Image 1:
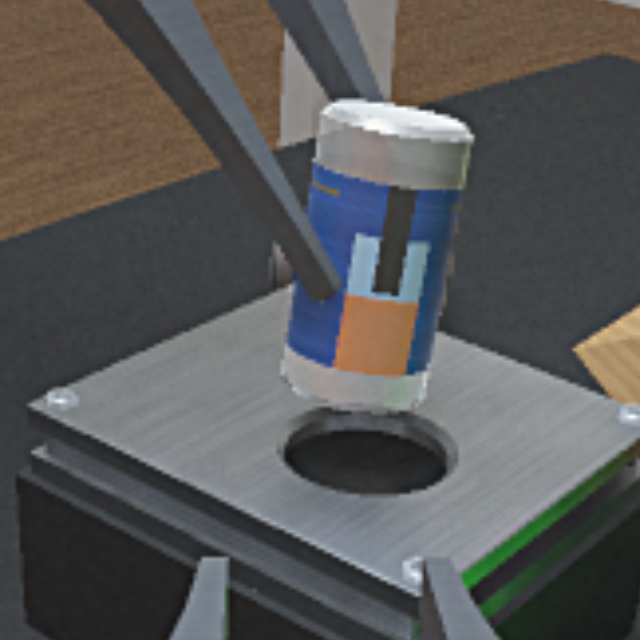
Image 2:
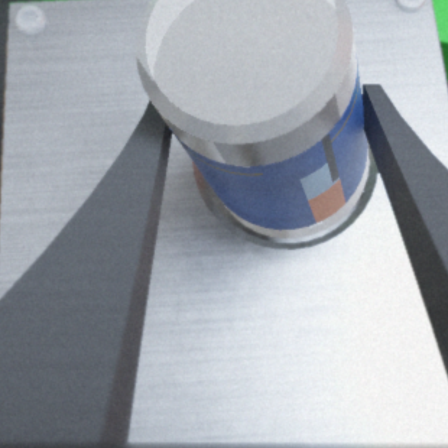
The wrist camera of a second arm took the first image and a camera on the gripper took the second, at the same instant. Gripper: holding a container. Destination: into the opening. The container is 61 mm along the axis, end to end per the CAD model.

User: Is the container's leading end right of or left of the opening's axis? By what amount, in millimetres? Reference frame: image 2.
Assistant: Right, 1.3 mm
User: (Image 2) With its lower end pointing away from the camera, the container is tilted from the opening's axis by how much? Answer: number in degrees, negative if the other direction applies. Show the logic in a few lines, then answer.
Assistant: Lower end at [290, 163]
50 mm back along its center line: [252, 65]
If it were straight, that would be at [311, 55]
The difference has a component of 16.9 px toward the camera
At about 5.94 px/mm, that's 16.9 / 5.94 = 2.8 mm
Its top leans asin(2.8 / 50) = 3° that way, so its lower end points away from the camera
Answer: 3
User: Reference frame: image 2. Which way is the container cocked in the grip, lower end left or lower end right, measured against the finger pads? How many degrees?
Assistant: Right, 10 degrees
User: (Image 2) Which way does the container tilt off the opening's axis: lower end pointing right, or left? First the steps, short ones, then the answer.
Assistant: Lower end at [290, 163]
50 mm back along its center line: [252, 65]
If it were straight, that would be at [311, 55]
The difference has a component of 56.0 px left
At about 6.6 px/mm, that's 56.0 / 6.6 = 8.5 mm
Its top leans asin(8.5 / 50) = 10° that way, so its lower end points right
Answer: Right
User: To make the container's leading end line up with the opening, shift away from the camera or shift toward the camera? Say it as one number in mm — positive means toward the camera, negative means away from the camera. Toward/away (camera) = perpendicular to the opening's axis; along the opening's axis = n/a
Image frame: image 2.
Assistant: -5.4
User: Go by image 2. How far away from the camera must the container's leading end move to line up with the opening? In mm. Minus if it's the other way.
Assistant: 5.4
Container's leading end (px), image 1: [351, 390]
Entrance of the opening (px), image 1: [367, 447]
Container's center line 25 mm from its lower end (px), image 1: [370, 281]
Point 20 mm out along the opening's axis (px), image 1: [374, 366]
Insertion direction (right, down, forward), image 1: [-0.04, 0.83, 0.56]
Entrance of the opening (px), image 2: [285, 157]
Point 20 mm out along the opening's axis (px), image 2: [291, 123]
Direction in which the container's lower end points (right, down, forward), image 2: [0.18, 0.39, 0.91]
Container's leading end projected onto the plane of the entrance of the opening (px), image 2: [287, 182]
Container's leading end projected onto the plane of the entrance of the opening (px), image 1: [347, 438]
